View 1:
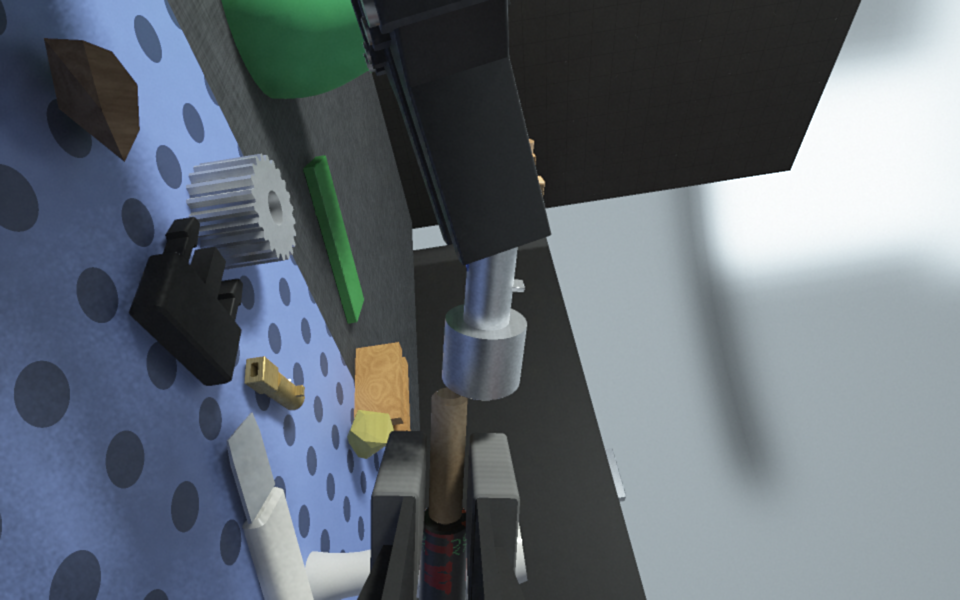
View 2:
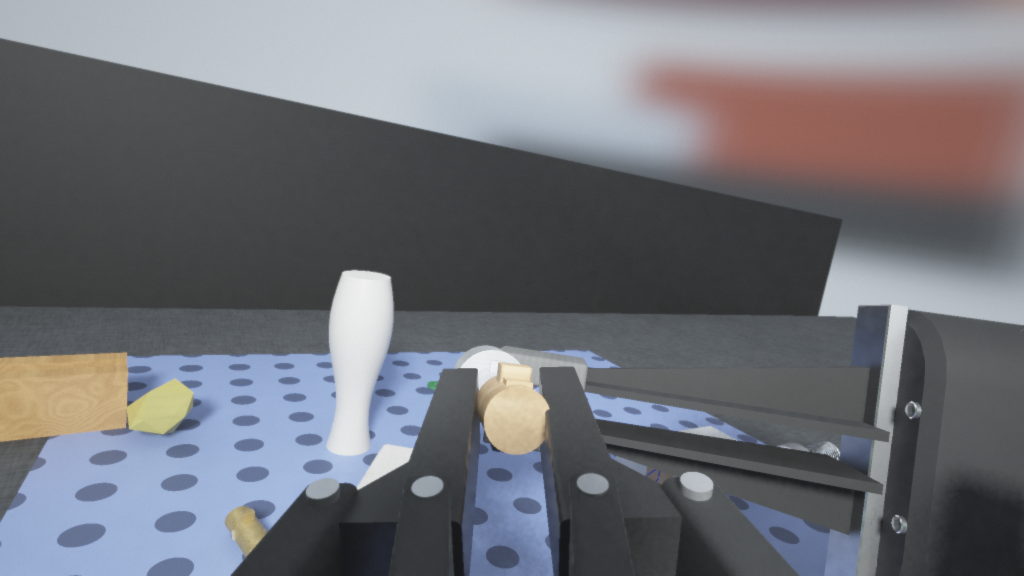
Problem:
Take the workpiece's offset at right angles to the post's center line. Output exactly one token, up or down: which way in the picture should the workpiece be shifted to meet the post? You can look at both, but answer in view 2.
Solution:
down
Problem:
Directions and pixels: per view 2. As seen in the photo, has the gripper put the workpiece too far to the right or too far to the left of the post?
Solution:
It has put it too far to the left.
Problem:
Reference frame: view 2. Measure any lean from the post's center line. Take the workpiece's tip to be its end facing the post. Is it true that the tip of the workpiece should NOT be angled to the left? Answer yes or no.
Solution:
yes
